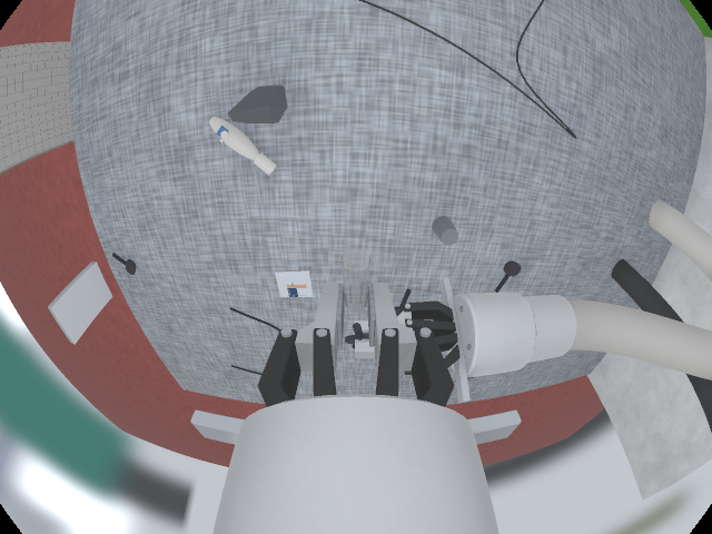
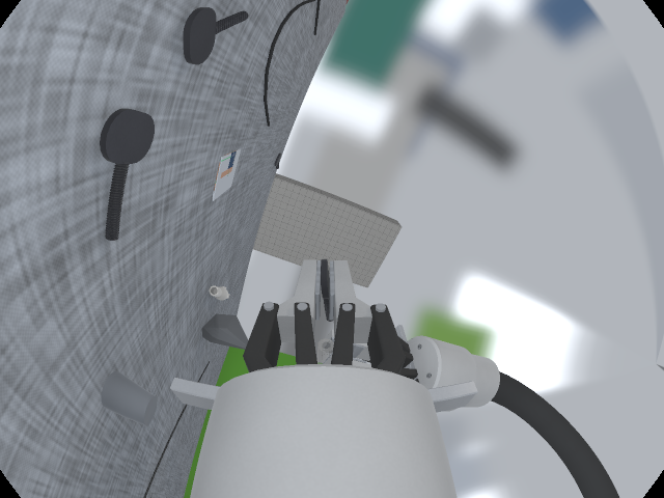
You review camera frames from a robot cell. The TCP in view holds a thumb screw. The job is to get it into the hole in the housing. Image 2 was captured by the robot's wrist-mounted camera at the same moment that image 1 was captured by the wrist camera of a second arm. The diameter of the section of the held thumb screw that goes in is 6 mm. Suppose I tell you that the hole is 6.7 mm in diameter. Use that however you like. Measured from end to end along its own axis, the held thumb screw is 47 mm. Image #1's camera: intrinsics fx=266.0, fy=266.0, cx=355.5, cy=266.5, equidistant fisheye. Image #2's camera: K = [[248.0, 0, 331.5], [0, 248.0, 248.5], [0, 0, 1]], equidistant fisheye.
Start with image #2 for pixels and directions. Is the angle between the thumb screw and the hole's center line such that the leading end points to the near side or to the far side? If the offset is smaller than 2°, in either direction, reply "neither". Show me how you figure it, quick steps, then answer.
If it were straight, the thumb screw would be seen about 45° from end-on
It's seen about 40° from end-on
Its rear end leans 45 - 40 = 5° to the near side, so its leading end points to the far side
Answer: far side
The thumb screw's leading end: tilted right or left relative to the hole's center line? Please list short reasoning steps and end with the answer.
Leading end at x=330, y=318
30 mm back along its center line: x=326, y=287
If it were straight, that would be at x=331, y=284
The difference has a component of 5.2 px left
At about 1.62 px/mm, that's 5.2 / 1.62 = 3.2 mm
Its rear end leans asin(3.2 / 30) = 6° that way, so its leading end points right
Answer: right
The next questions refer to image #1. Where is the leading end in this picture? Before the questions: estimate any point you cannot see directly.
x=356, y=326
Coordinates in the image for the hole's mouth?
x=355, y=302
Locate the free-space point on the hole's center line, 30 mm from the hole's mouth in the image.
x=355, y=322
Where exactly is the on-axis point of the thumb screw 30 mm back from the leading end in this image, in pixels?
x=360, y=337
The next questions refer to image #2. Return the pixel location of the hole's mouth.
x=326, y=344
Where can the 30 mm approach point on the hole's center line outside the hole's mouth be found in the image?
x=326, y=318
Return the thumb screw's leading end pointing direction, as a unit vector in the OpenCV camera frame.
[0.08, 0.82, 0.57]
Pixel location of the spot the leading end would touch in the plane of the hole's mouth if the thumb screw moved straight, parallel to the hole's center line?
x=329, y=345
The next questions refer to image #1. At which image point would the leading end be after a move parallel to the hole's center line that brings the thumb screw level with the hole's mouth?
x=356, y=306
